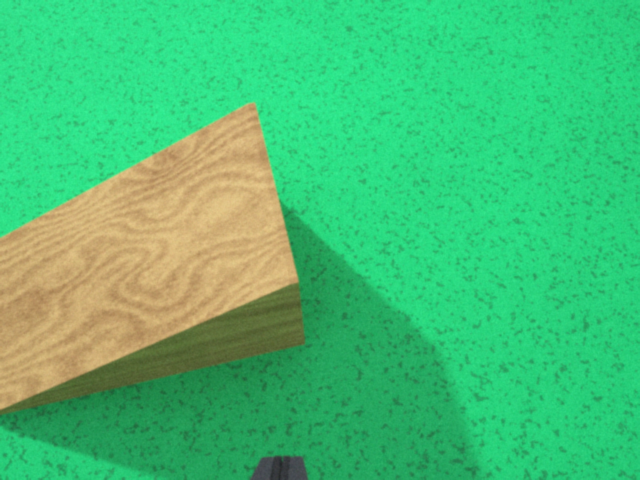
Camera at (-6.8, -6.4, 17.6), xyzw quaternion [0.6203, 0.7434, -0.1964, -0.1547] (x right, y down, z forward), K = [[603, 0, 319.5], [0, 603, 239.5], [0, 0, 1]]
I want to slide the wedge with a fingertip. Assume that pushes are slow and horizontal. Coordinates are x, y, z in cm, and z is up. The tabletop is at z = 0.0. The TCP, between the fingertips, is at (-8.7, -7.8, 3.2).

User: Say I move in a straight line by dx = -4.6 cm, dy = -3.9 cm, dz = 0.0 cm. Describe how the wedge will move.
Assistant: It slides along with almost no turn.
